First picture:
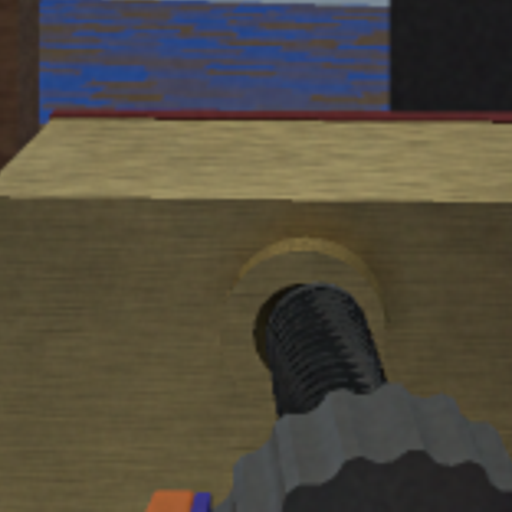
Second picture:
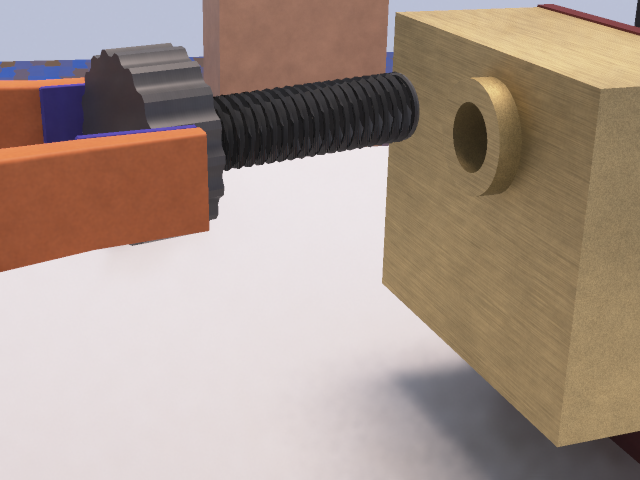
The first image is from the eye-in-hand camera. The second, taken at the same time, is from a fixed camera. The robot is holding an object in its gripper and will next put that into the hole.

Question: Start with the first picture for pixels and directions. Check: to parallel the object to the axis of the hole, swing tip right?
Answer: yes
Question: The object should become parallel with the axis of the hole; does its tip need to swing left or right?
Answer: right
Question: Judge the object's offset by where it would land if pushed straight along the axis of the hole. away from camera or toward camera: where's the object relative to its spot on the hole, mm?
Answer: toward camera, 10.4 mm
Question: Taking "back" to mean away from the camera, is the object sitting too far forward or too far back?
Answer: too far forward
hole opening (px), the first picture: [303, 334]
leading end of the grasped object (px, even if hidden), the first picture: [315, 330]
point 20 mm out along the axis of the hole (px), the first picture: [291, 392]
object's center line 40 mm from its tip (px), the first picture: [353, 479]
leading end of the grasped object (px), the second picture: [400, 106]
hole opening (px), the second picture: [469, 137]
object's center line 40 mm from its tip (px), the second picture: [244, 129]
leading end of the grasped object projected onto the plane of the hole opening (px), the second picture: [480, 100]
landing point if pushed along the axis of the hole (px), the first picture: [325, 275]
